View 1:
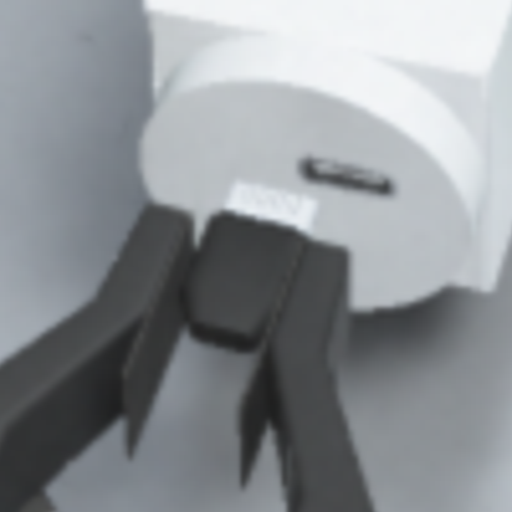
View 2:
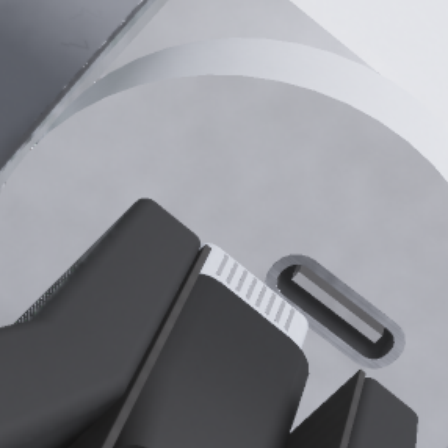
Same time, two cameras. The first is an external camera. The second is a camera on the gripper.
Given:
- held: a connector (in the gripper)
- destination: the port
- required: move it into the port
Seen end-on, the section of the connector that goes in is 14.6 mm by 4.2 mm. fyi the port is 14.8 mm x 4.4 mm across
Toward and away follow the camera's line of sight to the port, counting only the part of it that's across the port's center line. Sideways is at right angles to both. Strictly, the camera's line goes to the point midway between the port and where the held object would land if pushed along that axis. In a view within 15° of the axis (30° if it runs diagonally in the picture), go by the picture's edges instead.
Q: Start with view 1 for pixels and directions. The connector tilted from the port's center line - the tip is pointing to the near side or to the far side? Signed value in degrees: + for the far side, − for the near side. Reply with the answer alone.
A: 0
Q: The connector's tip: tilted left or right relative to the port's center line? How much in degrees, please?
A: 0 degrees
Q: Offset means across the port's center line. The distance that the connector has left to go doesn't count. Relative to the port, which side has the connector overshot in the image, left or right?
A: Left
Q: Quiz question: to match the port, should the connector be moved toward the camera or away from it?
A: Toward it
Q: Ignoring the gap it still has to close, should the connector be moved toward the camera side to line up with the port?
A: Yes
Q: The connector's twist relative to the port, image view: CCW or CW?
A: CW
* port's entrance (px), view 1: [348, 178]
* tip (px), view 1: [275, 197]
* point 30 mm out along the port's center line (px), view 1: [293, 325]
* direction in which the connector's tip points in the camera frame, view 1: [0.28, -0.66, 0.69]
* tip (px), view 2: [247, 292]
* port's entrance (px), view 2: [335, 312]
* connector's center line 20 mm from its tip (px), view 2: [190, 424]
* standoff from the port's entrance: 0.0069 m
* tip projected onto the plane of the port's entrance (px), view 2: [264, 255]
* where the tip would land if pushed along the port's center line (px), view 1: [288, 164]
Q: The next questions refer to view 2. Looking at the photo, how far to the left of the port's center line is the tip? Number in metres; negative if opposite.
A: 0.0093
